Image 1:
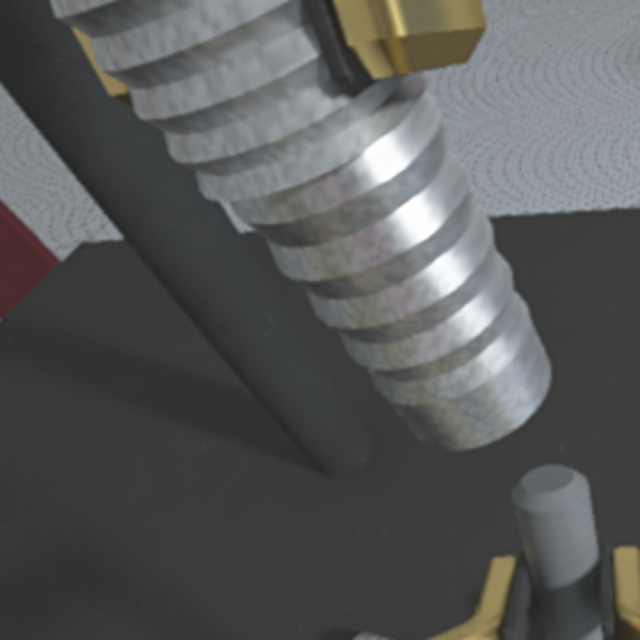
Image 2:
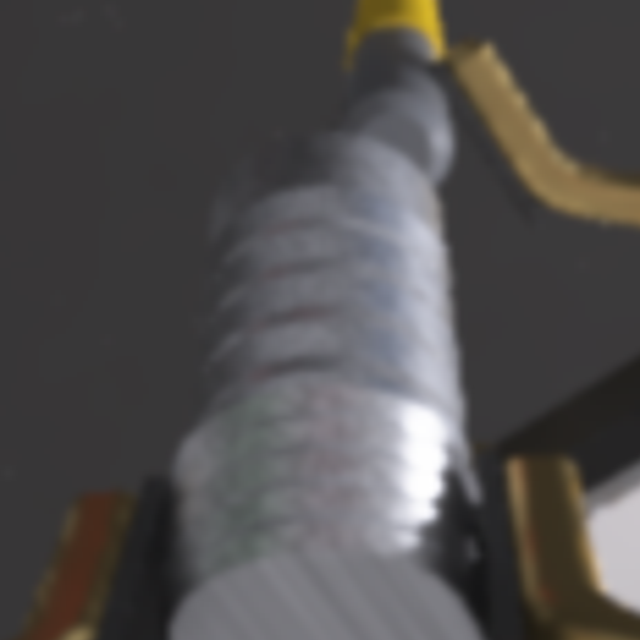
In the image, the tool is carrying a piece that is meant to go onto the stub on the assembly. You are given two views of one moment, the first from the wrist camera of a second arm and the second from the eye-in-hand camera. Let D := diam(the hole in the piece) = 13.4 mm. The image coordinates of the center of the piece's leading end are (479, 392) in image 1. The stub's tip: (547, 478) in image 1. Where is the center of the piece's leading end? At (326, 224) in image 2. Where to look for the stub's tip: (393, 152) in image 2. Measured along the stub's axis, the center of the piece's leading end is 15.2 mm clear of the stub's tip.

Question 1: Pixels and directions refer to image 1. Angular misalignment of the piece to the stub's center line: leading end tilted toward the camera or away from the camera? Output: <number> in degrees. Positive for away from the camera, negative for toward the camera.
17
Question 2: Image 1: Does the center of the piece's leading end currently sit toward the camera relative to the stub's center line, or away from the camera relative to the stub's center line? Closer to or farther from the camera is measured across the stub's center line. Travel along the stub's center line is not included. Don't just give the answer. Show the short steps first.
Image 1: leading end at (479, 392), stub at (547, 478)
Image 2: leading end at (326, 224), stub at (393, 152)
Let g be the gap along the axis, d the offset away from image 1's camera, and s the offset to the right in image 1
s ≈ -7.1 mm
In image 1 it looks 14.0 mm out along the axis: 0.86 g + 0.51 d + 0.02 s = 14.0
In image 2 it looks 7.1 mm out along the axis: 0.23 g - 0.67 d - 0.7 s = 7.1
Solving: g = 15.2 mm, d = 2.0 mm
Final answer: away
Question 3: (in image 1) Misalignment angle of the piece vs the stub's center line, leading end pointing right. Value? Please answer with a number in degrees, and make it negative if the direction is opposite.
13
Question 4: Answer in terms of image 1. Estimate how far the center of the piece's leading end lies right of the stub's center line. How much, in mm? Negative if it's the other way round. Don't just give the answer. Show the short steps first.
Leading end at (479, 392), stub at (547, 478)
Gap along the axis ≈ 15.2 mm
Pushed straight on, it lands at (502, 481)
Its miss has a component of 44.6 px left
Scale that way ≈ 6.33 px/mm
Offset = 44.6 / 6.33 = 7.0 mm
Final answer: -7.0
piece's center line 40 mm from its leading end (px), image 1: (280, 62)
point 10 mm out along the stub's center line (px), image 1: (536, 421)
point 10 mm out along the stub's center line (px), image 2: (393, 175)
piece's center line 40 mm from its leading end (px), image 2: (328, 548)
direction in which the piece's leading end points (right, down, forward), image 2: [-0.05, -0.69, 0.72]
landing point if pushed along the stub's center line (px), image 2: (333, 184)
